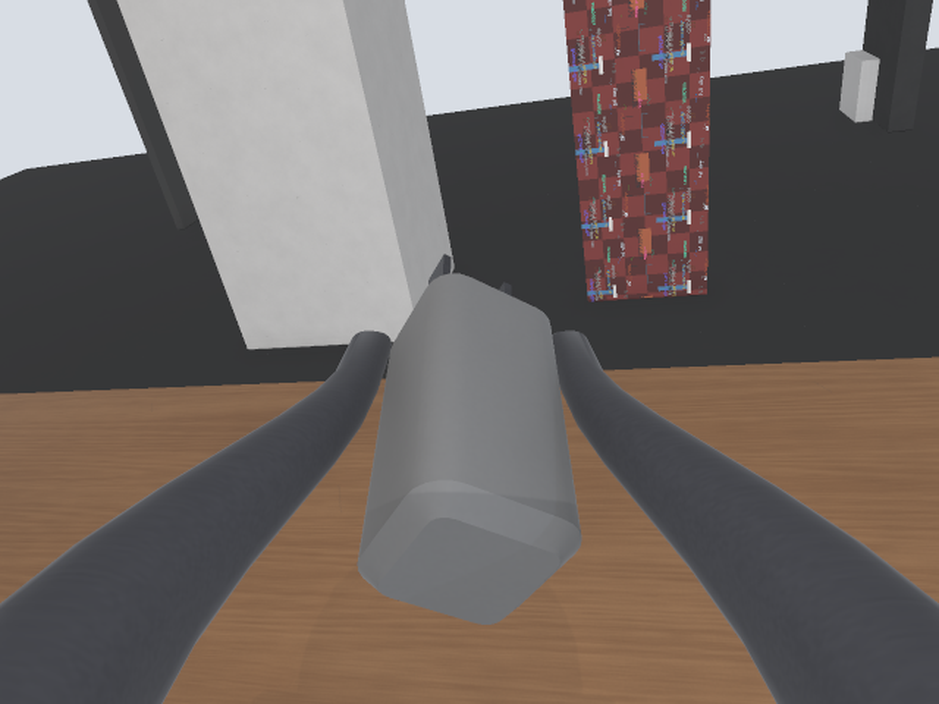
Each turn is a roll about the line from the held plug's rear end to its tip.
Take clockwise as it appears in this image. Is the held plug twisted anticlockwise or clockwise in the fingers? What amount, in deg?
28 degrees clockwise
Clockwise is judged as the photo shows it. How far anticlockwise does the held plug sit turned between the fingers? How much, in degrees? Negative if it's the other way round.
-28
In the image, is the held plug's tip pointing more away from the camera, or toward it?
Away
